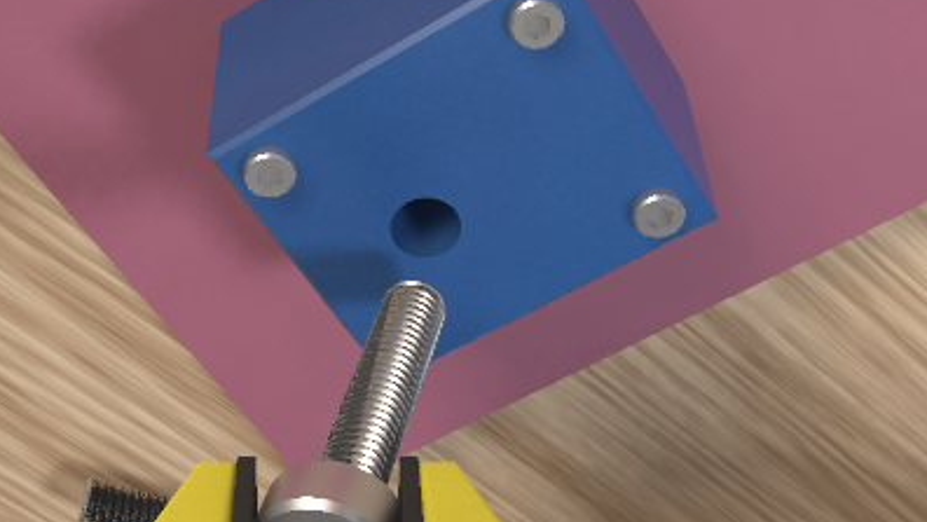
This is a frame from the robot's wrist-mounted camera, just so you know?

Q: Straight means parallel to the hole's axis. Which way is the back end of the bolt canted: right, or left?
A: It's canted left.
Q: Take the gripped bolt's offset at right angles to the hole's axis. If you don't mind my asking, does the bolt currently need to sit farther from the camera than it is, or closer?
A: closer
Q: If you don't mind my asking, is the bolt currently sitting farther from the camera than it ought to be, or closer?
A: farther
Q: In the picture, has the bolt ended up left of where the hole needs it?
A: Yes
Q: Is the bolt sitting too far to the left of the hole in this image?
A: Yes
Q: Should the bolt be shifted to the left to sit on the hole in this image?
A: No
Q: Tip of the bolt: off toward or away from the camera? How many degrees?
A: Away, 4°
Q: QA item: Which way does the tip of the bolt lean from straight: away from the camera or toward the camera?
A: The tip leans 4° away from the camera.
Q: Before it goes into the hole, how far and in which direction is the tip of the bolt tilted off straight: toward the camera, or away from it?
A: 4° away from the camera
